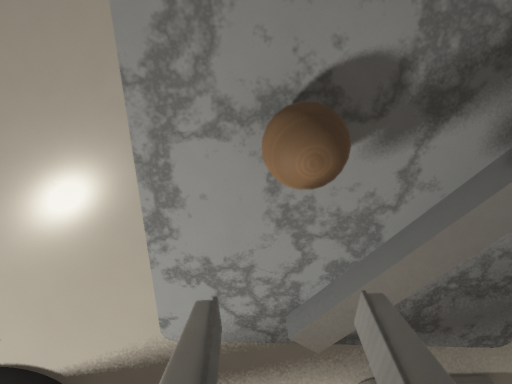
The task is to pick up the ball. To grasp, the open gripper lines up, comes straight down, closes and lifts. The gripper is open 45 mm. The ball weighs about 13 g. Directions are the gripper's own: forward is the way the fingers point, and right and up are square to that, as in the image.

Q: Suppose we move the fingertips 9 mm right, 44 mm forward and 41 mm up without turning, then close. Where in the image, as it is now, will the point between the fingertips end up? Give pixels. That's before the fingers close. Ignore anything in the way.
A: (299, 145)

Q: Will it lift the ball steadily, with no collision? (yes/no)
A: yes
